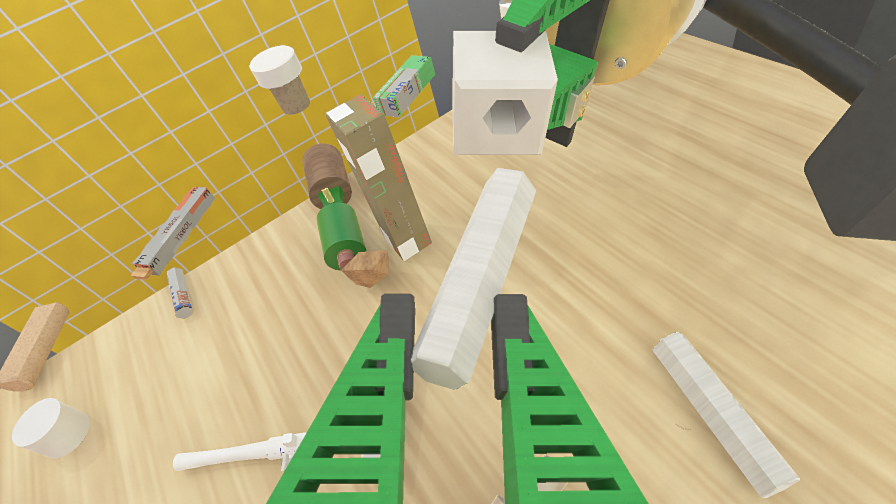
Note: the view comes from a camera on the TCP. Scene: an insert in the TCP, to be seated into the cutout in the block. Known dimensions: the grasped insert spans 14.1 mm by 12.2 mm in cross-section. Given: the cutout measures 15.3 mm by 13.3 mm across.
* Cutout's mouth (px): (506, 118)
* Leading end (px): (511, 185)
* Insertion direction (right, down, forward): [-0.01, -0.81, 0.59]
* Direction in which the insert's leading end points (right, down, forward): [0.34, -0.76, 0.56]
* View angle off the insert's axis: 46.2°
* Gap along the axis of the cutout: 31 mm
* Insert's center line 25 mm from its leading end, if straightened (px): (520, 260)
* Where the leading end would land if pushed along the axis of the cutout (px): (502, 113)
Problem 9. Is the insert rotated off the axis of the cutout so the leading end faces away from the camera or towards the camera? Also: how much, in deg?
4.3° away
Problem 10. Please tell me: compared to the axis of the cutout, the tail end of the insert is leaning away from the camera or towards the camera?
Towards
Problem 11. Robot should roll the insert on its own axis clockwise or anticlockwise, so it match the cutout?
clockwise
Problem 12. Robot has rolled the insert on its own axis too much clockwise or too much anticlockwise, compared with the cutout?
anticlockwise
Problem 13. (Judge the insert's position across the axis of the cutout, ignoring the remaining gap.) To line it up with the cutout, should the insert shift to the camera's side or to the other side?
the other side
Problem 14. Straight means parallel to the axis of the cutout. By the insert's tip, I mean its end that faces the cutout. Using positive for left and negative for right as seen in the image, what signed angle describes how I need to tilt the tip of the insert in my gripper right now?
20.1°
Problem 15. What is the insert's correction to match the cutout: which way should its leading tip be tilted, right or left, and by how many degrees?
Left, 20.1 degrees
